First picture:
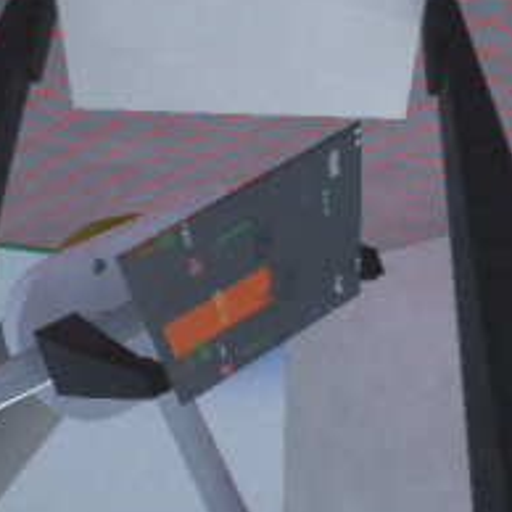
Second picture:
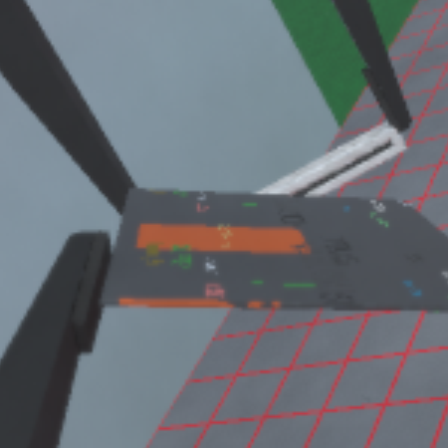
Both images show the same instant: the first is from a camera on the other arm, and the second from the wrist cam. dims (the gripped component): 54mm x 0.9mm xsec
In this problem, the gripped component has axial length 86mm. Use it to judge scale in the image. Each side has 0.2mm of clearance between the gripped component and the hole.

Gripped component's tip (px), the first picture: (244, 186)
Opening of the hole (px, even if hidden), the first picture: (242, 103)
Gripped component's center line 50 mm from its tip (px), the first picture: (263, 291)
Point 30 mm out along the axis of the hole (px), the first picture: (241, 205)
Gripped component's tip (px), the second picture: (270, 196)
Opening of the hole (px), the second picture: (282, 203)
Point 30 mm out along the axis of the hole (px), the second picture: (272, 214)
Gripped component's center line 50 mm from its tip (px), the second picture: (296, 247)
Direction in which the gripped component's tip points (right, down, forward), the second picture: [-0.23, -0.25, 0.94]
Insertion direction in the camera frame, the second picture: [-0.08, -0.16, 0.98]
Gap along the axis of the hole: 20.2 mm
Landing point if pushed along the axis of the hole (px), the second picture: (277, 190)
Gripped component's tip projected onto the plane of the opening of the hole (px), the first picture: (244, 116)

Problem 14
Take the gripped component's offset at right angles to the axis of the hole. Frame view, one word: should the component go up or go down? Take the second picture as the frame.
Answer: down

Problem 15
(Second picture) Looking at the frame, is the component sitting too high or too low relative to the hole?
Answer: Too high

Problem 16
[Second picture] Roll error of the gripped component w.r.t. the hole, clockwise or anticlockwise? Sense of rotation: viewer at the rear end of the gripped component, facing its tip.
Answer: Clockwise

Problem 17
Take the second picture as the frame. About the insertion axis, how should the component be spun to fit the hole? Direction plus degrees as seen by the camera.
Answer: CCW 32°

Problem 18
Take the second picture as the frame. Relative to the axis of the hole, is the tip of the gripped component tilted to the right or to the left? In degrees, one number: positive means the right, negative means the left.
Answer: -9

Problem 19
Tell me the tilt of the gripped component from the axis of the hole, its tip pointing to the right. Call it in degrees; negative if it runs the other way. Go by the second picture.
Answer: -9

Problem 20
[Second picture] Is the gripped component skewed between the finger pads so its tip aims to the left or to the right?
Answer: Left

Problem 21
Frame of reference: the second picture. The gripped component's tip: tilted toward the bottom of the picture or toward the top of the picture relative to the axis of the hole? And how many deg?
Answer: Up, 6°
